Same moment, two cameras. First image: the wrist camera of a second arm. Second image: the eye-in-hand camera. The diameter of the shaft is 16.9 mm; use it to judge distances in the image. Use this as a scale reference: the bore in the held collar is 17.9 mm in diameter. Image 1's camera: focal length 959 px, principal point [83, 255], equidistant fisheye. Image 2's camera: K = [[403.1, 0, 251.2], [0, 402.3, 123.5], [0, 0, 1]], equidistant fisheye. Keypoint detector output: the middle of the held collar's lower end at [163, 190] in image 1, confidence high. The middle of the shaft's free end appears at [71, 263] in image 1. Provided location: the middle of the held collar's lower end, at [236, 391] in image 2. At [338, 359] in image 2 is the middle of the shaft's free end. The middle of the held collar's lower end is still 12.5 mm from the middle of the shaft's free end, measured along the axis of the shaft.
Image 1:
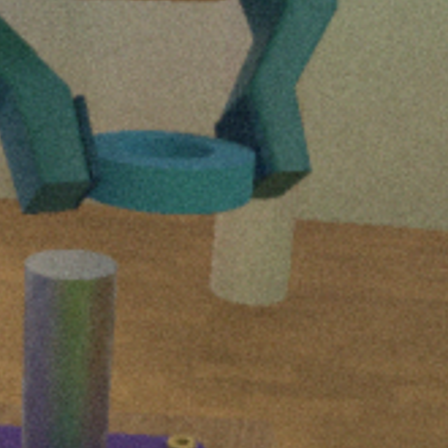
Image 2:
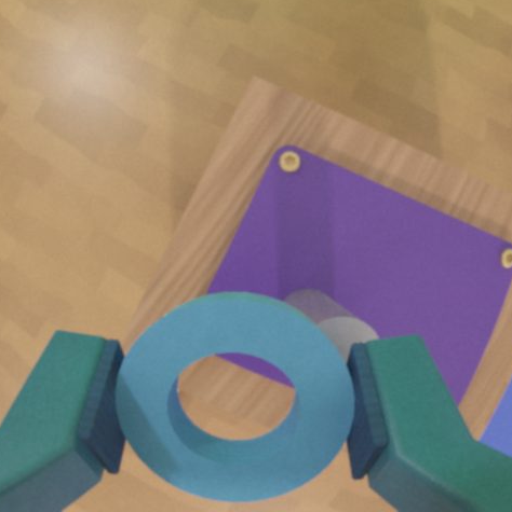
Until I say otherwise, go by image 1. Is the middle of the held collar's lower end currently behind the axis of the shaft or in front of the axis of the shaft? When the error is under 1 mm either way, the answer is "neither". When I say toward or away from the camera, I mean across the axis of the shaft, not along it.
behind
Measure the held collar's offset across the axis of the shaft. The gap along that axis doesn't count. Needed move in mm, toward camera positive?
8.4 mm
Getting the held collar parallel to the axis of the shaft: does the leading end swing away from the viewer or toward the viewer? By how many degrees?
0°
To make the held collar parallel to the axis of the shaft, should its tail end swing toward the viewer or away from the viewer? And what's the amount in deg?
0°
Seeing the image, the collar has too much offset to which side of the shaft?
The right
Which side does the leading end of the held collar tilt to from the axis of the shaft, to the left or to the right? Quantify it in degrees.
0°
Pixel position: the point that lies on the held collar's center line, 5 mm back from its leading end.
[165, 164]
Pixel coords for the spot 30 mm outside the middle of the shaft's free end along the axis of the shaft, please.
[78, 99]
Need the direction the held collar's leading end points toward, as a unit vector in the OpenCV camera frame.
[-0.04, 0.95, 0.32]
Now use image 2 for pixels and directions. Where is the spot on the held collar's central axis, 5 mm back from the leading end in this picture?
[234, 403]
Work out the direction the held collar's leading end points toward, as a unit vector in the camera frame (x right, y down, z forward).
[0.01, 0.29, 0.96]
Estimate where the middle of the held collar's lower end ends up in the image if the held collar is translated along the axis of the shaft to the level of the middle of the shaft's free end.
[239, 367]
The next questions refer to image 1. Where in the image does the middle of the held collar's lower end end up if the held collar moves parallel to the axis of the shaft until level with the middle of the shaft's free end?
[159, 254]
